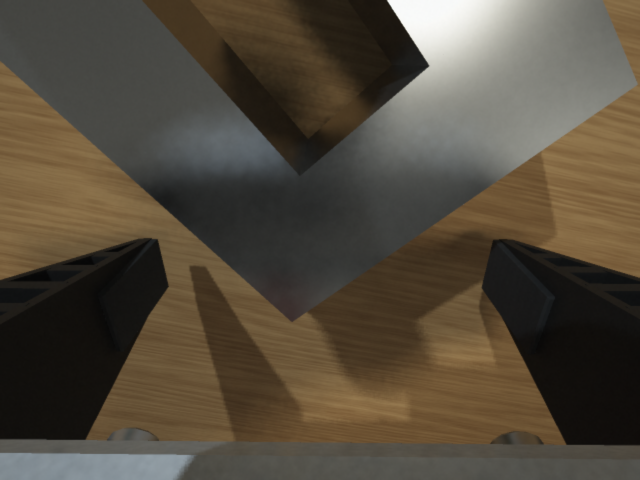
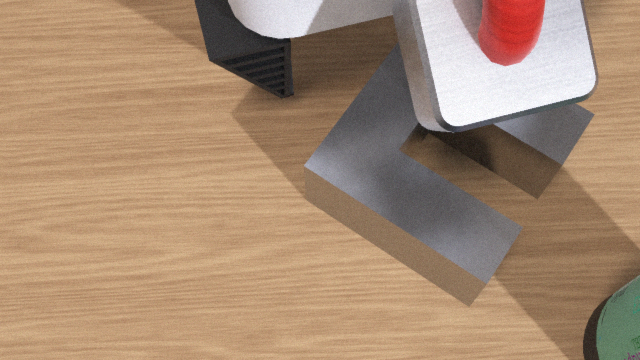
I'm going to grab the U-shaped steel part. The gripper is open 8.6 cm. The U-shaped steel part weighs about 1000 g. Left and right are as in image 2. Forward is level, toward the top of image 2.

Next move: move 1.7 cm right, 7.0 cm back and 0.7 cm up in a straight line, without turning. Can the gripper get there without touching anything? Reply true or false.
false
